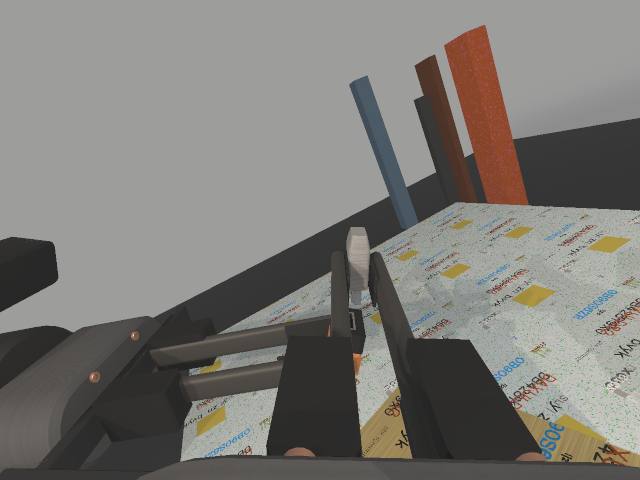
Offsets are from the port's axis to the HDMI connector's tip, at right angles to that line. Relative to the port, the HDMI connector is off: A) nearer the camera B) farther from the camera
B
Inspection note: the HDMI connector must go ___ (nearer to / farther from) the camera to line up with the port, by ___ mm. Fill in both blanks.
Nearer to, 4.0 mm
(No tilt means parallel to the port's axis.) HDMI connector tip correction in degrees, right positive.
-7
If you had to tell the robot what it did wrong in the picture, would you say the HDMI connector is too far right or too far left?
I'd say it's too far right.
